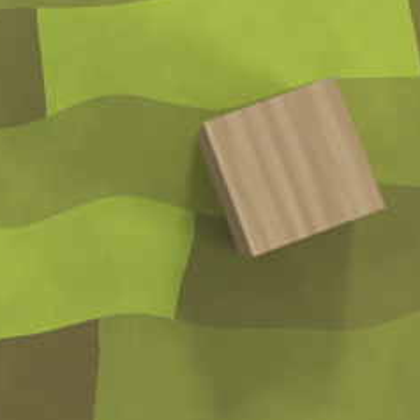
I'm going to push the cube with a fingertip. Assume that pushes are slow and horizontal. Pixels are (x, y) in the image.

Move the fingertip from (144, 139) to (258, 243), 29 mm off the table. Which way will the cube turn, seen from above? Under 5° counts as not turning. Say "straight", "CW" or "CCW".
CCW
